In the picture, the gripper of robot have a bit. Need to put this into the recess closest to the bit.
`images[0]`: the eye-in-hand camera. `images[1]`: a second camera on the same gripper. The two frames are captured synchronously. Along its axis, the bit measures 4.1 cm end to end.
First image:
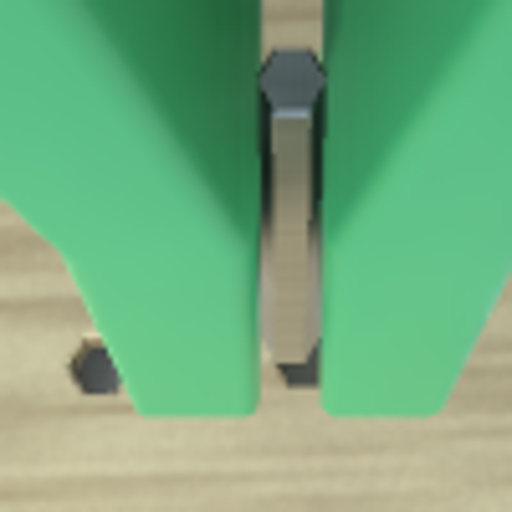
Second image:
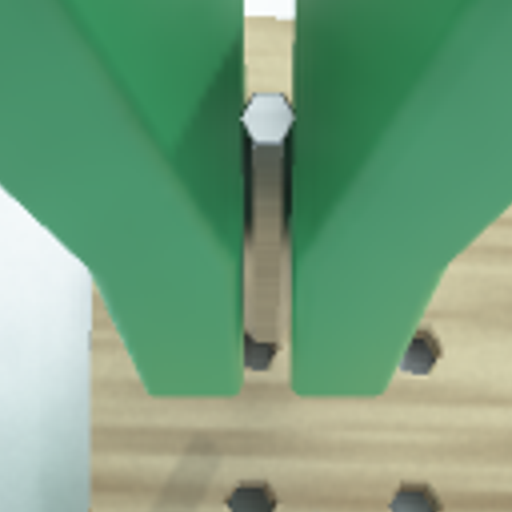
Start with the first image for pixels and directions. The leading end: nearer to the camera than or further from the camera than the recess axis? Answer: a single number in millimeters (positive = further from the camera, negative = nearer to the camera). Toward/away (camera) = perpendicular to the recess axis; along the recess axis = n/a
-0.1
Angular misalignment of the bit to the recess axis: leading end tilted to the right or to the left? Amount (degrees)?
Left, 6°
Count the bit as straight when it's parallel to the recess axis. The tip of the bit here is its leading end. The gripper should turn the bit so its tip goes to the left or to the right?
So the tip goes to the right.
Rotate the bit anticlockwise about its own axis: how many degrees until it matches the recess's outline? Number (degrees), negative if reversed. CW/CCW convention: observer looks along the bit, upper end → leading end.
0
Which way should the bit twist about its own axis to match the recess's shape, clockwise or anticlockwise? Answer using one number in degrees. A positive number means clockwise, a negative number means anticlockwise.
0
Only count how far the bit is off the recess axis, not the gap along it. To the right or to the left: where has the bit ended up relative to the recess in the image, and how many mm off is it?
To the left, 0.7 mm
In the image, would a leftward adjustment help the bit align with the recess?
No
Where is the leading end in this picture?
(290, 338)
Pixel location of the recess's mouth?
(306, 356)
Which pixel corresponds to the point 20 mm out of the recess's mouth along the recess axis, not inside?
(274, 255)
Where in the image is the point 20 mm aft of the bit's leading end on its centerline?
(290, 230)
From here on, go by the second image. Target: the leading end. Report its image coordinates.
(266, 324)
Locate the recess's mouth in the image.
(253, 346)
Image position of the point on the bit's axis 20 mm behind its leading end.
(267, 237)
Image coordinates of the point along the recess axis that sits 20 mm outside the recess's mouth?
(279, 265)
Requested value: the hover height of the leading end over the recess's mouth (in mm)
5.0 mm
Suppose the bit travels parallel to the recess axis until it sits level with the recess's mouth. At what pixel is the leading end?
(260, 342)
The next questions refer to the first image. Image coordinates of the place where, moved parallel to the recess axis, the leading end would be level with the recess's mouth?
(297, 361)
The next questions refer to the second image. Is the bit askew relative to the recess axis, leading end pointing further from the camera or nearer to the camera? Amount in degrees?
Further, 2°
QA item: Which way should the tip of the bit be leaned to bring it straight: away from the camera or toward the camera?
The tip should be leaned 2° toward the camera.
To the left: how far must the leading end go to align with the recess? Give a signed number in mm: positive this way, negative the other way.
0.5
